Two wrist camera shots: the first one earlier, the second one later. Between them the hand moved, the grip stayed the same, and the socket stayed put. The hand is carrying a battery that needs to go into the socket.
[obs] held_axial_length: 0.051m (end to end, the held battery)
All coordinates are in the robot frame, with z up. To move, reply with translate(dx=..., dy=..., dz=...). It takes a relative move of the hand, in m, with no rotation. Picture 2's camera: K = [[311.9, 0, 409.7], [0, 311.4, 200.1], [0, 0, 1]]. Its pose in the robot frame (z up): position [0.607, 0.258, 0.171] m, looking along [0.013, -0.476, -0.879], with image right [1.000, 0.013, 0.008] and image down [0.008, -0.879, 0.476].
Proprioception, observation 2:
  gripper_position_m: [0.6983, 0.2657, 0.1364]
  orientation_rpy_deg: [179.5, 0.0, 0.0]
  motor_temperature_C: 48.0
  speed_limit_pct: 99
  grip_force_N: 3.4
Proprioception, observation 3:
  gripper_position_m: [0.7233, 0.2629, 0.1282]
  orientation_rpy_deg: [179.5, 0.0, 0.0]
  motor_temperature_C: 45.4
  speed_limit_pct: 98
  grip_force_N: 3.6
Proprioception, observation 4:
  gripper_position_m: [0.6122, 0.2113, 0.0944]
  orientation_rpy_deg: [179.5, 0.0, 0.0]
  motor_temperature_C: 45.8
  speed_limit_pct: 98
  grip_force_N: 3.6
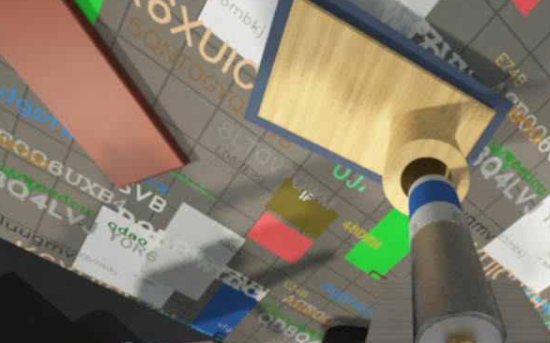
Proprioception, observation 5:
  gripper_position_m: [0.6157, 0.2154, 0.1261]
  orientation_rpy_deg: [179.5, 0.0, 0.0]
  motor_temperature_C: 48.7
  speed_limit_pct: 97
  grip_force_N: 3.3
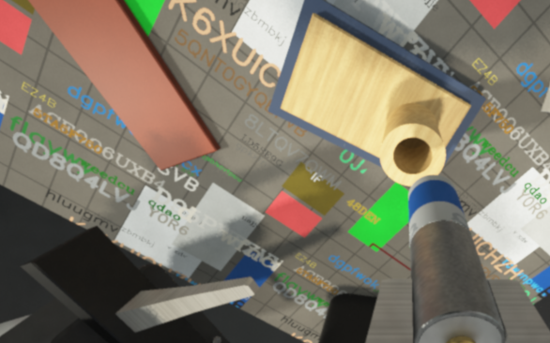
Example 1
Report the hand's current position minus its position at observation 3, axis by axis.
[-0.1076, -0.0475, -0.0021]
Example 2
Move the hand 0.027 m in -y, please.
translate(dx=0.0000, dy=-0.0270, dz=0.0000)
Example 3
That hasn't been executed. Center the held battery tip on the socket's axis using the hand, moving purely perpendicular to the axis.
translate(dx=-0.0053, dy=-0.0001, dz=0.0000)
